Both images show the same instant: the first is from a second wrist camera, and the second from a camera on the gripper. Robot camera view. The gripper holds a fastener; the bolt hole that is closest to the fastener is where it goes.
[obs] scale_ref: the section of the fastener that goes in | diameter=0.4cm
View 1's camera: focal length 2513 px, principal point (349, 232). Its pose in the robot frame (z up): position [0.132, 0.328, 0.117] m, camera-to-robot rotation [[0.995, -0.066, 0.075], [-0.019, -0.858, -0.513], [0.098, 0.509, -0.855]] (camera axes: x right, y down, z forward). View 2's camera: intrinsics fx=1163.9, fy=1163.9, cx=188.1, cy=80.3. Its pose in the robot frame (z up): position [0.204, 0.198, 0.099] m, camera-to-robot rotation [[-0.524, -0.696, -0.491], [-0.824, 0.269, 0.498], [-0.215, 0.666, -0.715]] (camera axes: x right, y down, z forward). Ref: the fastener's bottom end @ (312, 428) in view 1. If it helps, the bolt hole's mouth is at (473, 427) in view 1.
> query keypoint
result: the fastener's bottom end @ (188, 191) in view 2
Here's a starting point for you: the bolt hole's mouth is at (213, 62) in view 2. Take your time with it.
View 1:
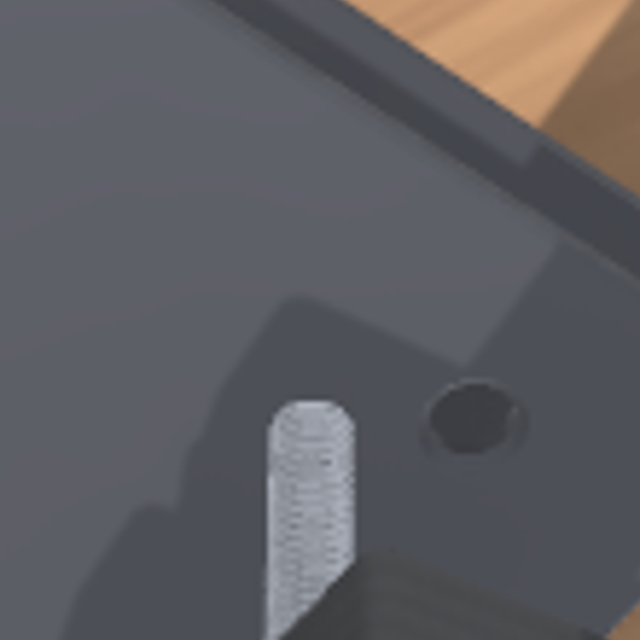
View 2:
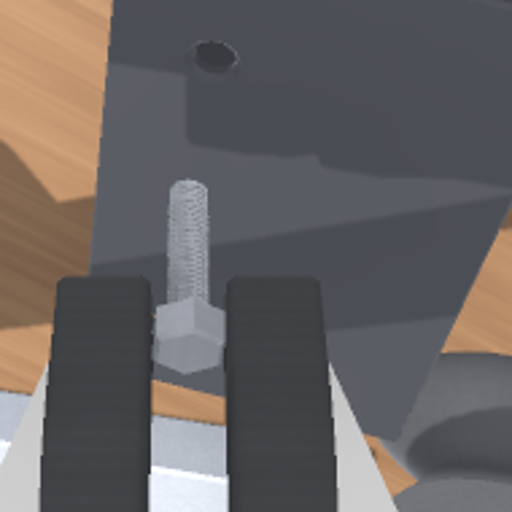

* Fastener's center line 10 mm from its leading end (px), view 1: (310, 594)
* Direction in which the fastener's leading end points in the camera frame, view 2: [0.00, -0.67, 0.74]

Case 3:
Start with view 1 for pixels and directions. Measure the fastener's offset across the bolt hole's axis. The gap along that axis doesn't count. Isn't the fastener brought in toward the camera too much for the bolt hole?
Yes

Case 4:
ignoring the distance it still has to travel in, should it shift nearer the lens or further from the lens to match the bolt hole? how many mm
further from the lens, 8 mm
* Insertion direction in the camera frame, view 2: [0.22, -0.67, 0.71]

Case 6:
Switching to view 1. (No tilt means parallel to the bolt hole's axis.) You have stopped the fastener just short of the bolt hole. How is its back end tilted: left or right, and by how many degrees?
Left, 7°
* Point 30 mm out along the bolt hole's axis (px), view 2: (140, 300)
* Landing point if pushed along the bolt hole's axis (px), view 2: (204, 136)
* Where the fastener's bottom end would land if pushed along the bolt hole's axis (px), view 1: (298, 333)

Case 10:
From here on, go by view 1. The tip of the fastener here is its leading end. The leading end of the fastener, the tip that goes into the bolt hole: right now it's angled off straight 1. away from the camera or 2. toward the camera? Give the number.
2

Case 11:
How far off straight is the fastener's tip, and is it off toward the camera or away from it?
10°, toward the camera
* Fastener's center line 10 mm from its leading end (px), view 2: (188, 269)

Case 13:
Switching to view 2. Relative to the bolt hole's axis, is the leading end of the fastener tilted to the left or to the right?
Left

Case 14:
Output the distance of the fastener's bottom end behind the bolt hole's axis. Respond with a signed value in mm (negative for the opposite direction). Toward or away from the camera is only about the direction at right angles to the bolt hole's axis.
+11

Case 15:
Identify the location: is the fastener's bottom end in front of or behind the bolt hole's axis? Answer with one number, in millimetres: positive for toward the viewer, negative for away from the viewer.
-11
